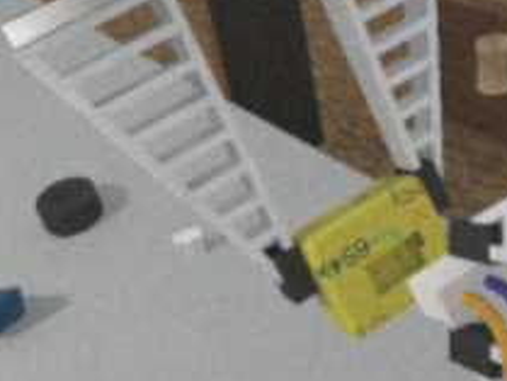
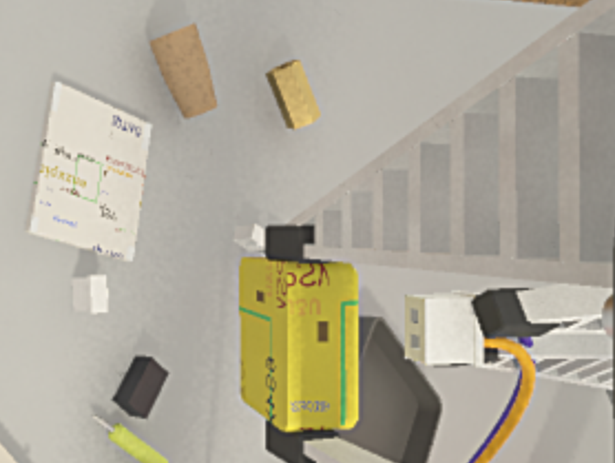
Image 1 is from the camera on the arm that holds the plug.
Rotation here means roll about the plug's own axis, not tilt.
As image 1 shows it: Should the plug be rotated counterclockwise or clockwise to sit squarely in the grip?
Clockwise
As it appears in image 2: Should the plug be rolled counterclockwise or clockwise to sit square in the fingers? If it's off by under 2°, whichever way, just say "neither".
Counterclockwise
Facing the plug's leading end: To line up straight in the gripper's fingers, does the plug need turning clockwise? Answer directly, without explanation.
No
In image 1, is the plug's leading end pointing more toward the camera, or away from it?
Away
